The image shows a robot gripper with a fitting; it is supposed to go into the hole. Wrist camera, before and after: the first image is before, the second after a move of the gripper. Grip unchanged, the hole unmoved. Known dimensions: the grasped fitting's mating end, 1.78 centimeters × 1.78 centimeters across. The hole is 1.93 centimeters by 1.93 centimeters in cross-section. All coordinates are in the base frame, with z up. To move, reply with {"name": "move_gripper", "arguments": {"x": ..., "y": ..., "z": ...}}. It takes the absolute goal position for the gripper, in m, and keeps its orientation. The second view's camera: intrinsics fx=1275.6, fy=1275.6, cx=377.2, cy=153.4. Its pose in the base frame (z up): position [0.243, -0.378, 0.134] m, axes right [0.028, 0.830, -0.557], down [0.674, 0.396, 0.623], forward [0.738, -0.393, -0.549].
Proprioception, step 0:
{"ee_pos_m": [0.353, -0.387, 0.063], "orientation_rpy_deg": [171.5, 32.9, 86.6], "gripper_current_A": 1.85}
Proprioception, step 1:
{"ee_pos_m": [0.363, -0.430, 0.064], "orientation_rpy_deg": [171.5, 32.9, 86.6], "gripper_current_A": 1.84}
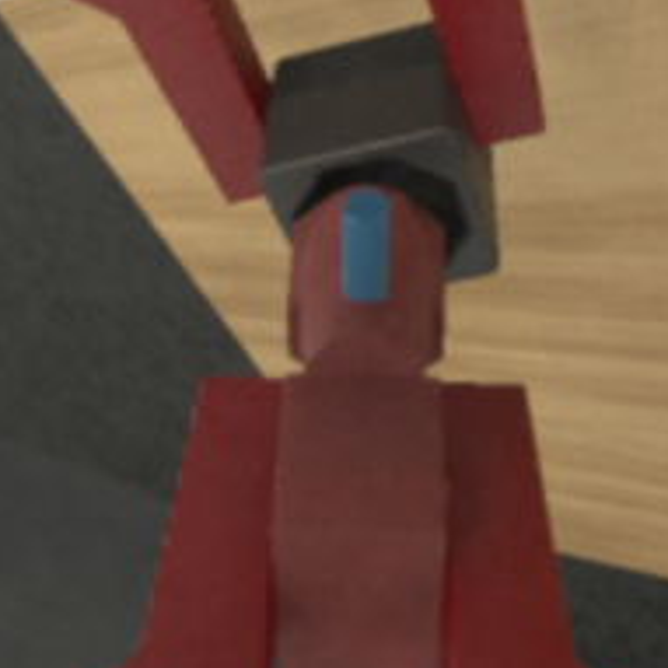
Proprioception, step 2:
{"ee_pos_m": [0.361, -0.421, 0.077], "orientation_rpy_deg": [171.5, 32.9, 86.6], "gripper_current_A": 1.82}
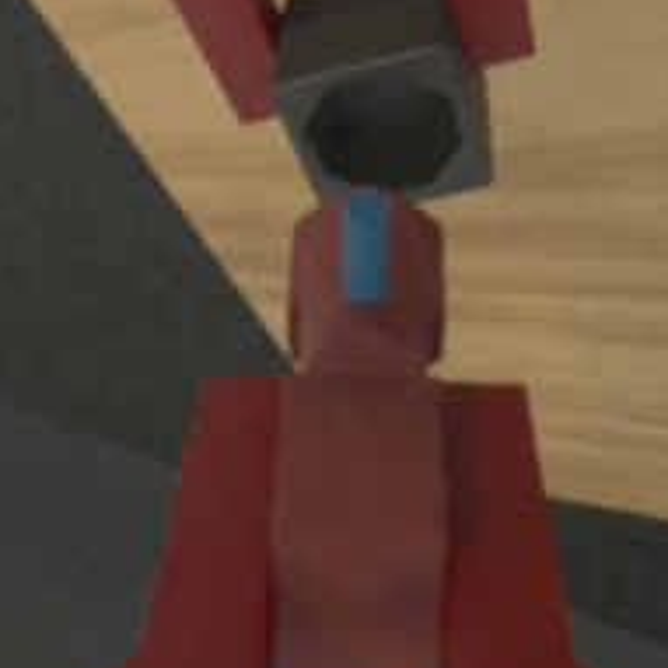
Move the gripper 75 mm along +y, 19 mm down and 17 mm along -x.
{"name": "move_gripper", "arguments": {"x": 0.344, "y": -0.346, "z": 0.058}}

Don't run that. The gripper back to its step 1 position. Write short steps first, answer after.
Now at [0.361, -0.421, 0.077]
Move by [0.002, -0.009, -0.013]
x: 0.361 + 0.002 = 0.363
y: -0.421 - 0.009 = -0.430
z: 0.077 - 0.013 = 0.064
So: {"name": "move_gripper", "arguments": {"x": 0.363, "y": -0.430, "z": 0.064}}

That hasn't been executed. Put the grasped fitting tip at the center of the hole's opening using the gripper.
{"name": "move_gripper", "arguments": {"x": 0.362, "y": -0.429, "z": 0.061}}
